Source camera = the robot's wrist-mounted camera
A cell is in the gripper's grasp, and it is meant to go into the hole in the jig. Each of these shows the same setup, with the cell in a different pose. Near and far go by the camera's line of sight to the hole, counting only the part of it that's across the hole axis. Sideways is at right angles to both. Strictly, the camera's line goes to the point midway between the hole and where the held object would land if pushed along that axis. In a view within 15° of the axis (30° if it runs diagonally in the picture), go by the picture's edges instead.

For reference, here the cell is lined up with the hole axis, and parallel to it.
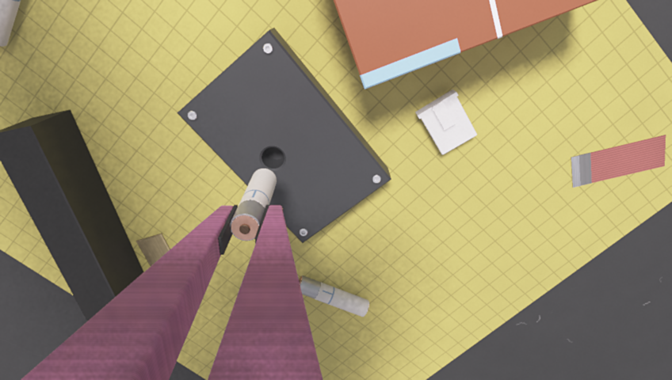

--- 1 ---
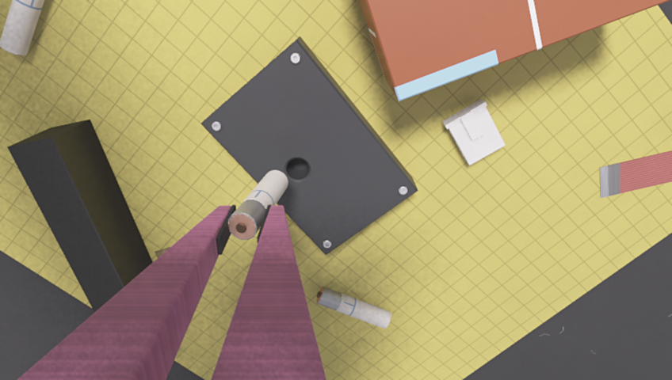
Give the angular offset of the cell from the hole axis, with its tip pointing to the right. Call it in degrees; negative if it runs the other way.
+8
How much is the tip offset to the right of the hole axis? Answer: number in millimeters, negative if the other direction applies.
-7.8
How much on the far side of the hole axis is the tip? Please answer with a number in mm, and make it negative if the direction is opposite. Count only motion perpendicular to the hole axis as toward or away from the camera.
-0.5
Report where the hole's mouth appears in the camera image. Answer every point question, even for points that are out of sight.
(297, 169)
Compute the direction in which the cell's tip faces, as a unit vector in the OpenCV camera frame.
[0.14, -0.37, 0.92]

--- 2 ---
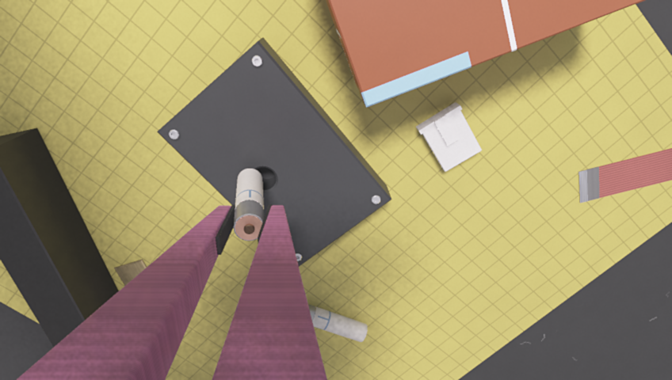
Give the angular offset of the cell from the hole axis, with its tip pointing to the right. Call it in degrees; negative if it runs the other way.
-7
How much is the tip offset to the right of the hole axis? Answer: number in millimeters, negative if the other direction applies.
-5.6
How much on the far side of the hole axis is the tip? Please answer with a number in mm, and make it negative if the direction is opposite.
-1.2
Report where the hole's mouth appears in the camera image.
(263, 179)
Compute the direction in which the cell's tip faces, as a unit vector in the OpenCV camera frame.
[-0.17, -0.40, 0.90]

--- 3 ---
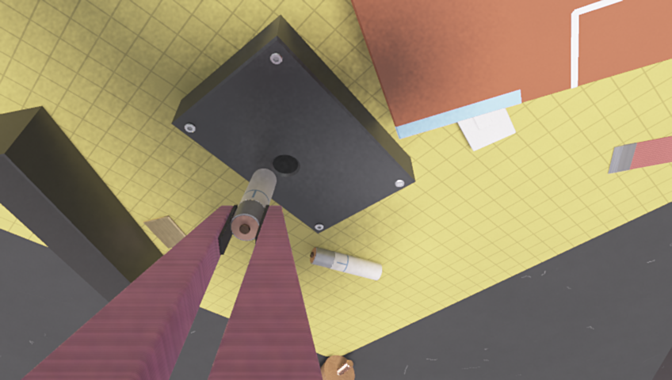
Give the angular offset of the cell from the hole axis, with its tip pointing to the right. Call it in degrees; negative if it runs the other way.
+5
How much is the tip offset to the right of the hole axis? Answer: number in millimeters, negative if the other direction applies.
-8.2
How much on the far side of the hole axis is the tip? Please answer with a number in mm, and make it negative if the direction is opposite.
+4.3
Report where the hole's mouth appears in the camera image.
(285, 165)
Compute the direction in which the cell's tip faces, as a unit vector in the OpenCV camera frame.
[0.00, -0.40, 0.92]

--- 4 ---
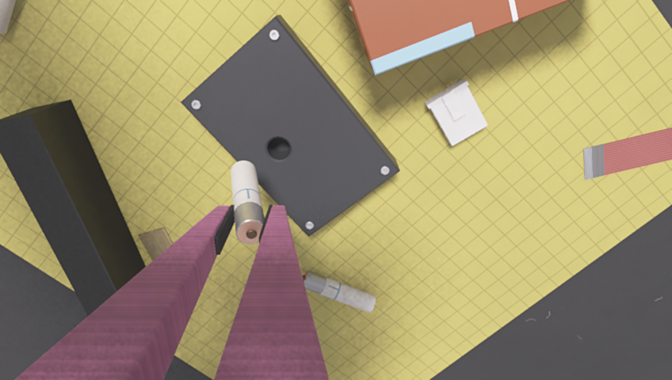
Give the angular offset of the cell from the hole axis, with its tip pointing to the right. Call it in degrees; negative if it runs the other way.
-16
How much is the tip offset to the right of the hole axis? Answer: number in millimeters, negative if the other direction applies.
-10.1
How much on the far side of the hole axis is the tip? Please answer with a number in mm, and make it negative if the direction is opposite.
+6.7
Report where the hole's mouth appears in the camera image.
(278, 149)
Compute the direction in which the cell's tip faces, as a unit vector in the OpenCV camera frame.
[-0.24, -0.52, 0.82]

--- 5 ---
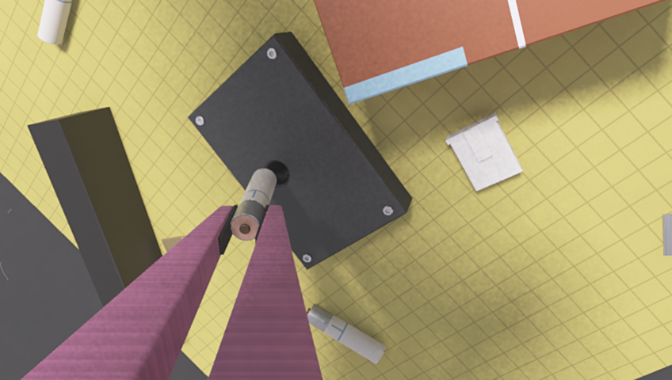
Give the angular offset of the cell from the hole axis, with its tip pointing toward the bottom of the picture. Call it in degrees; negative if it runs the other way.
-12
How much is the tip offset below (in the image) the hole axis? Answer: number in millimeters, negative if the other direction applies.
-1.3
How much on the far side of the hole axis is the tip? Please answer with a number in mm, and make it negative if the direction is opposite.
+1.6
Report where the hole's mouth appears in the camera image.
(276, 173)
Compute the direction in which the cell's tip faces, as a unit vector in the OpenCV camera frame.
[0.00, -0.40, 0.92]

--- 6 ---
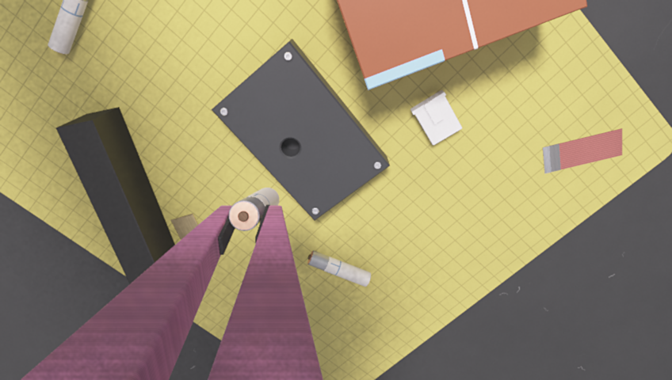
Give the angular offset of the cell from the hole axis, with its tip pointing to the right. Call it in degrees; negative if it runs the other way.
+7
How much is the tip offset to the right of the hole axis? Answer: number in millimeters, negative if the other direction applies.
-2.9
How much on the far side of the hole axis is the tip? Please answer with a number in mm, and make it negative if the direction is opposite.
+1.9
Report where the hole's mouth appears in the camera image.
(290, 148)
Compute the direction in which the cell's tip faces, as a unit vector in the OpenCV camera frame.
[0.03, -0.11, 0.99]
